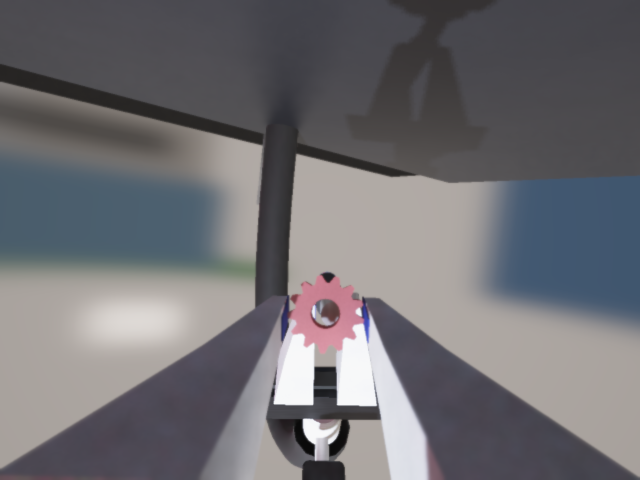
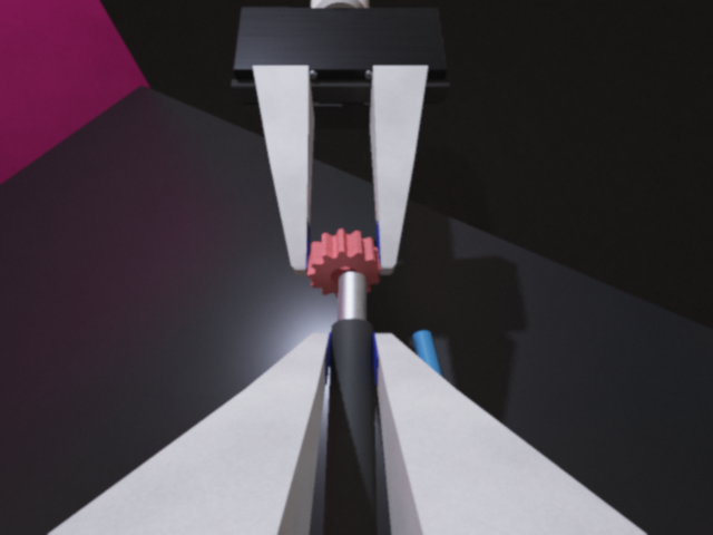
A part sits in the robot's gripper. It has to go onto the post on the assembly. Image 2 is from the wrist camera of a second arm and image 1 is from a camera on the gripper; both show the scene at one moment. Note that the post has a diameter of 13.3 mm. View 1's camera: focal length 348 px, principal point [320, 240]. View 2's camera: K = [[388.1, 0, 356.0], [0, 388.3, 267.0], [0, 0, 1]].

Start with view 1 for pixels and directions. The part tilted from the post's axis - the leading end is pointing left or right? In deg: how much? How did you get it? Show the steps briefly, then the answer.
Leading end at [326, 311]
10 mm back along its center line: [325, 312]
If it were straight, that would be at [326, 316]
The difference has a component of 1.1 px left
At about 2.07 px/mm, that's 1.1 / 2.07 = 0.5 mm
Its tail end leans asin(0.5 / 10) = 3° that way, so its leading end points right
Answer: 3 degrees right
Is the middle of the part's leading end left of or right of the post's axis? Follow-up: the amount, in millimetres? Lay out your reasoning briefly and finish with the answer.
Leading end at [326, 311], post at [333, 314]
Gap along the axis ≈ 3.0 mm
Pushed straight on, it lands at [326, 310]
Its miss has a component of 7.5 px left
Scale that way ≈ 1.92 px/mm
Offset = 7.5 / 1.92 = 3.9 mm
Answer: 3.9 mm left
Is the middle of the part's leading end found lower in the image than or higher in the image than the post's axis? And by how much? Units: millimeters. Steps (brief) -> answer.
Leading end at [326, 311], post at [333, 314]
Gap along the axis ≈ 3.0 mm
Pushed straight on, it lands at [326, 310]
Its miss has a component of 4.3 px up in the image
Scale that way ≈ 1.91 px/mm
Offset = 4.3 / 1.91 = 2.3 mm
Answer: 2.3 mm higher
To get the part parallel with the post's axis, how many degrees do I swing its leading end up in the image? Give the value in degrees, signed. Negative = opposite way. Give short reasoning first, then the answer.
Leading end at [326, 311]
10 mm back along its center line: [325, 312]
If it were straight, that would be at [326, 316]
The difference has a component of 3.1 px up in the image
At about 2.06 px/mm, that's 3.1 / 2.06 = 1.5 mm
Its tail end leans asin(1.5 / 10) = 9° that way, so its leading end points down in the image
Answer: +9
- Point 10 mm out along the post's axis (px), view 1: [334, 319]
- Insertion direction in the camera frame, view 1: [-0.01, -0.02, 1.00]
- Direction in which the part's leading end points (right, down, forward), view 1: [0.04, 0.13, 0.99]
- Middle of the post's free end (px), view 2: [352, 279]
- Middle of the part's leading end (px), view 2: [344, 276]
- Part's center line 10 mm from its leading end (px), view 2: [343, 261]
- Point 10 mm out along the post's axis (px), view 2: [352, 262]
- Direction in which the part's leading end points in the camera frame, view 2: [0.06, 0.75, -0.66]
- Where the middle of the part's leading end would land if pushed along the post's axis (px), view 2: [344, 281]
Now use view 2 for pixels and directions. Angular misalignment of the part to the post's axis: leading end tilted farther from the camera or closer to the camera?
Closer
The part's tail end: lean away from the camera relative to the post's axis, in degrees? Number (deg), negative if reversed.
+9
